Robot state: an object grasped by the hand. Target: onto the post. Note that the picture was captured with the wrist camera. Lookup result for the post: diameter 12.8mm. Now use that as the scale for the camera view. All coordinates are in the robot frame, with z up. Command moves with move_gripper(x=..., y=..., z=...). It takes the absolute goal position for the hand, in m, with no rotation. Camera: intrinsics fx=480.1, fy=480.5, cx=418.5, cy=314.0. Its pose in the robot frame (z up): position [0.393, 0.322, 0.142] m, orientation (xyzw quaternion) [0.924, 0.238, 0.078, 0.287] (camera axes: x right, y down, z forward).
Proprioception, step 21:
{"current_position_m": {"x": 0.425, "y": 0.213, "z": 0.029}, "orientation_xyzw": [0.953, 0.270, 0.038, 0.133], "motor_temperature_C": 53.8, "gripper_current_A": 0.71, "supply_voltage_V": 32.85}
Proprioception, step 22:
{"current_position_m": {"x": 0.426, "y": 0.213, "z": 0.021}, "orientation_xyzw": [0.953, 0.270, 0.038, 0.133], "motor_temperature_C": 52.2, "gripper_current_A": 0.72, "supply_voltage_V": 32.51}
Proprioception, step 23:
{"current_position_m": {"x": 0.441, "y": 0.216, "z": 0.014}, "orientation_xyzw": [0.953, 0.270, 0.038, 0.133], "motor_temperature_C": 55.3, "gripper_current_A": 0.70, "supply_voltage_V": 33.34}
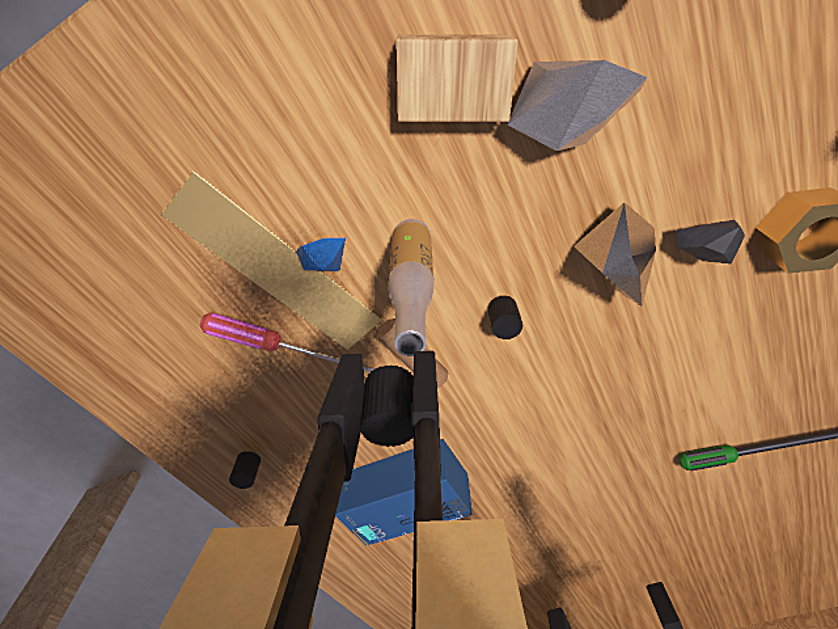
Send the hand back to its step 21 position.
move_gripper(x=0.425, y=0.213, z=0.029)
